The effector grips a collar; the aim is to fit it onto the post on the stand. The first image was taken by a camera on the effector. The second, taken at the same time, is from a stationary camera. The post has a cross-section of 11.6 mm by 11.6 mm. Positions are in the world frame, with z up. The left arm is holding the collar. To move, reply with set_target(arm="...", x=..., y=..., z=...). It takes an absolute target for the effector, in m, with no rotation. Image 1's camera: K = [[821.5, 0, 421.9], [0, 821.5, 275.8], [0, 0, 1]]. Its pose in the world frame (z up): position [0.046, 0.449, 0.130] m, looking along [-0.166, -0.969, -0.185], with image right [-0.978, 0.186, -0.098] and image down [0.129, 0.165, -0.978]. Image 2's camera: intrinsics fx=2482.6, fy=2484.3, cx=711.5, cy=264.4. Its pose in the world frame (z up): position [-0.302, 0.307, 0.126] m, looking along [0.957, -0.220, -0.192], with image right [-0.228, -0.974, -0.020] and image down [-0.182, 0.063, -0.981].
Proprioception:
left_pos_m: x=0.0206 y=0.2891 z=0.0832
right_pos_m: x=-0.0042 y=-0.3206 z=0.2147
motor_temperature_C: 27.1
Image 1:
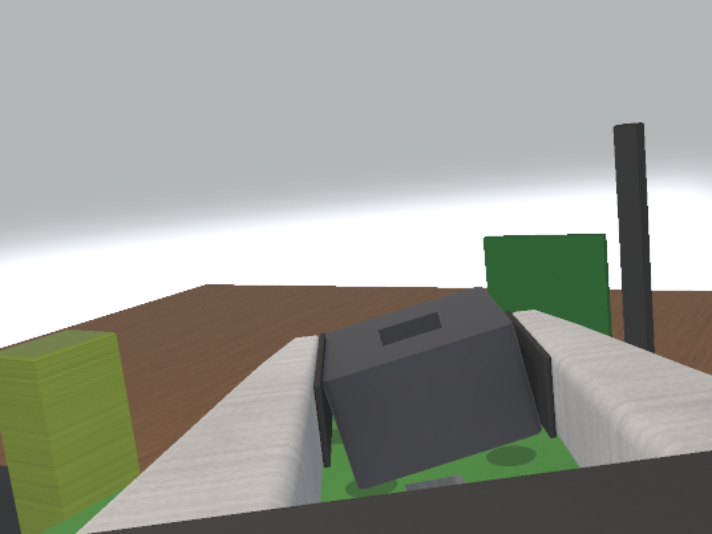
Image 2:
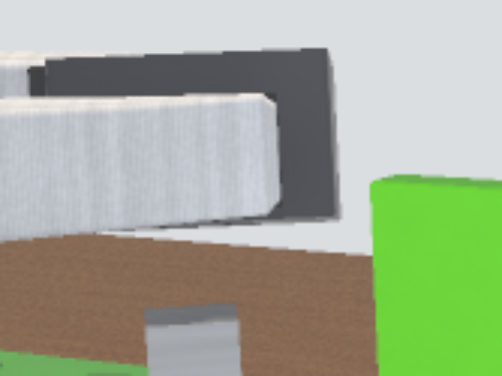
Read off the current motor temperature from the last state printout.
27.1 C
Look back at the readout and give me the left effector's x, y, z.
x=0.0206 y=0.2891 z=0.0832
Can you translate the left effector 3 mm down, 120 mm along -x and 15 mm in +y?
set_target(arm="left", x=-0.0994, y=0.3041, z=0.0802)
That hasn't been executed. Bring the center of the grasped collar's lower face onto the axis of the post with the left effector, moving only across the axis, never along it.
set_target(arm="left", x=0.0226, y=0.2916, z=0.0832)
